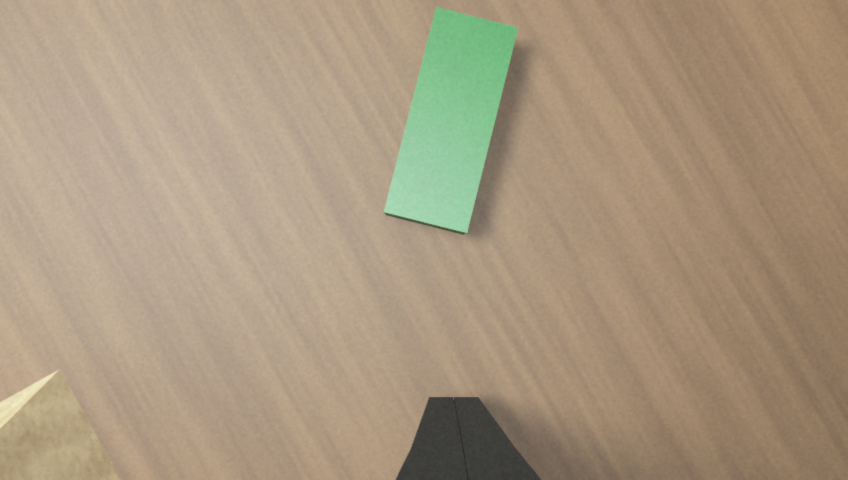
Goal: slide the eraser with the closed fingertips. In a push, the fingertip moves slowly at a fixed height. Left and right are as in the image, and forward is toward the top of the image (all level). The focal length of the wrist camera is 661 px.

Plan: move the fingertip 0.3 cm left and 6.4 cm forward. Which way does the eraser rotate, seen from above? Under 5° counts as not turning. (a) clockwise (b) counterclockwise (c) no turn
c
